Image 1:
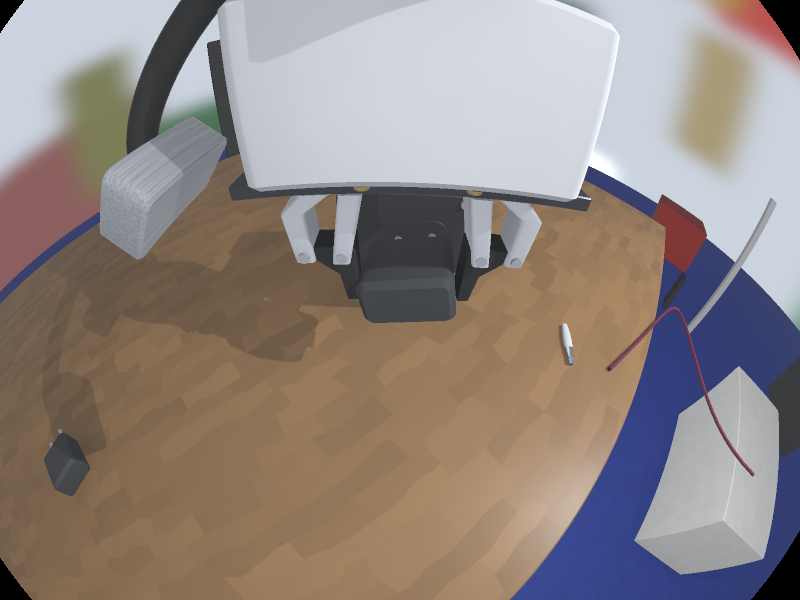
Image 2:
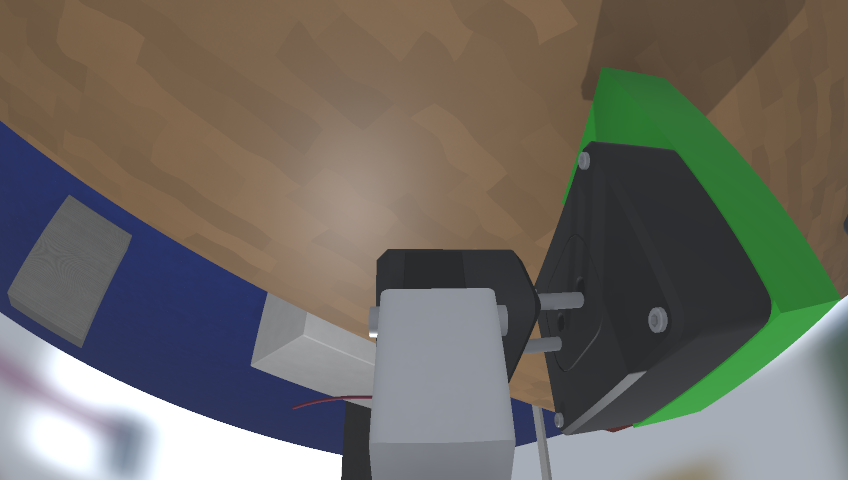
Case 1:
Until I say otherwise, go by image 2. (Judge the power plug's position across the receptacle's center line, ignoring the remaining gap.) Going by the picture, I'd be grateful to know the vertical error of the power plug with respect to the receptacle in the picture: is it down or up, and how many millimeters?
Down, 5.0 mm
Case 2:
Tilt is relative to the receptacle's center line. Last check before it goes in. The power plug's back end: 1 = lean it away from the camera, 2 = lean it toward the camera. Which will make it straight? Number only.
1
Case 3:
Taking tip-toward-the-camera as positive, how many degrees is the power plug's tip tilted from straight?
-7 degrees
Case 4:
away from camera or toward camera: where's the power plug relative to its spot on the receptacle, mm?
toward camera, 2.2 mm
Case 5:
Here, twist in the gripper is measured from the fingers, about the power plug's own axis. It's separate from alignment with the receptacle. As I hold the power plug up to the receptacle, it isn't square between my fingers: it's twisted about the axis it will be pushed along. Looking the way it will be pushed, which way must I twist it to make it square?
Clockwise
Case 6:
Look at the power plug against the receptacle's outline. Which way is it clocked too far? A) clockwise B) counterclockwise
B
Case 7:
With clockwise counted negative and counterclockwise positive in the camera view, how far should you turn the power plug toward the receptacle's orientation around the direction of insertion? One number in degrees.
-11°
